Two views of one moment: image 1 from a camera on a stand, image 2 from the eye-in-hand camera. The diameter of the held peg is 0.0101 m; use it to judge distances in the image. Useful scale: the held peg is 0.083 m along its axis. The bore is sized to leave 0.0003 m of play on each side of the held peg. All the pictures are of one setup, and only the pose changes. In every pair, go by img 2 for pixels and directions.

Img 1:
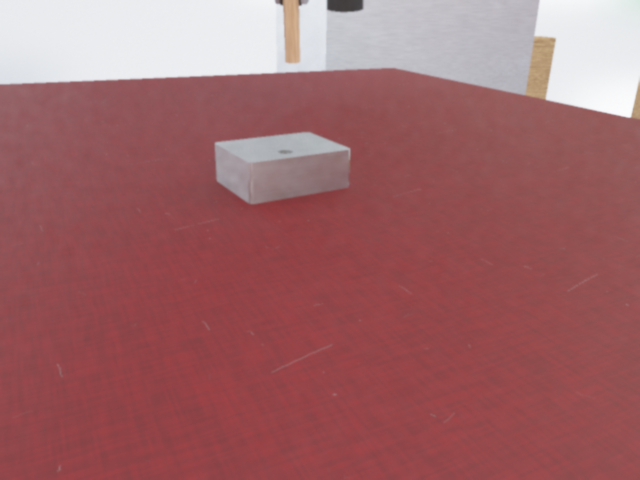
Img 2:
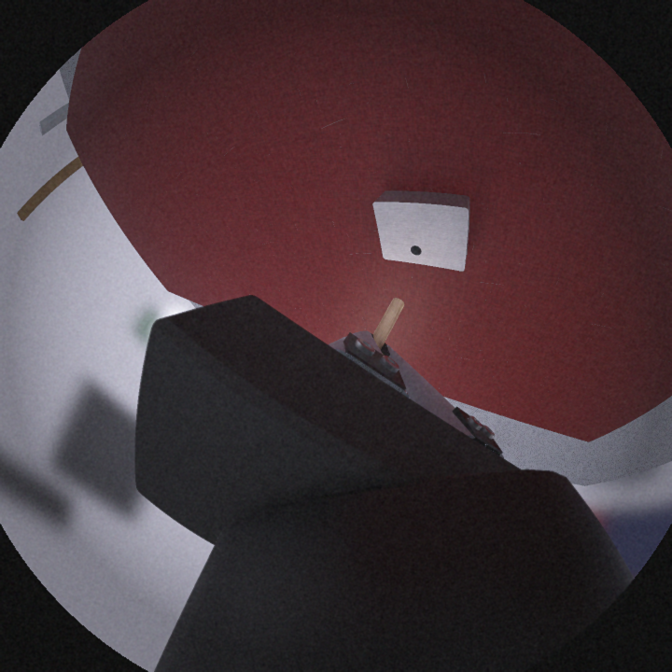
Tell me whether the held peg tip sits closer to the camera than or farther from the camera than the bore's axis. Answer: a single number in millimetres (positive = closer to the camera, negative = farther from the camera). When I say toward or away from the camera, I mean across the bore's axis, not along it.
-6.2
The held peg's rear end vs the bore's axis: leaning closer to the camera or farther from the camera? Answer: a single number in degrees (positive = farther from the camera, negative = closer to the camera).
8
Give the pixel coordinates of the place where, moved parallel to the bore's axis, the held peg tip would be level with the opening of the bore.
(418, 257)

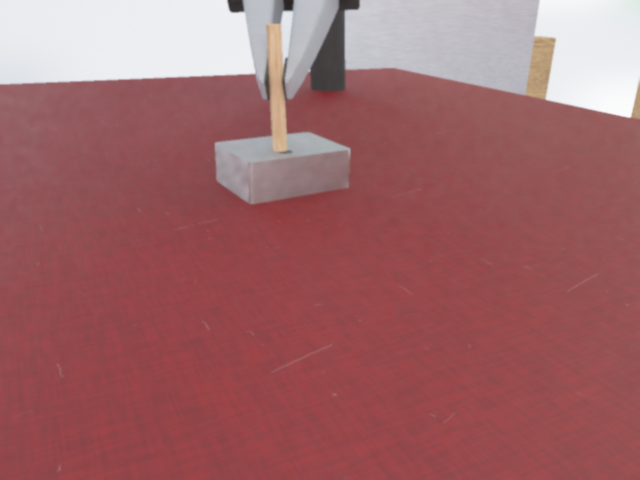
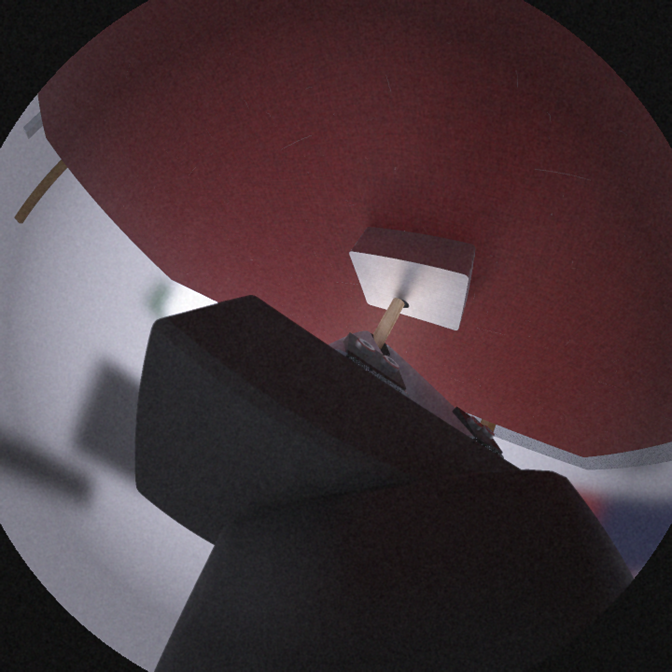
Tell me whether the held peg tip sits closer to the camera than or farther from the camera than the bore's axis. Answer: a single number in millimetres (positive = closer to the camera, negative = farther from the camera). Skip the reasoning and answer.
1.2
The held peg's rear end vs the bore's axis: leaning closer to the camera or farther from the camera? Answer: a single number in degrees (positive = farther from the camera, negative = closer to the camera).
-1
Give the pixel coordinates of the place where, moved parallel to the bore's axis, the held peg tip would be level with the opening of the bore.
(399, 301)
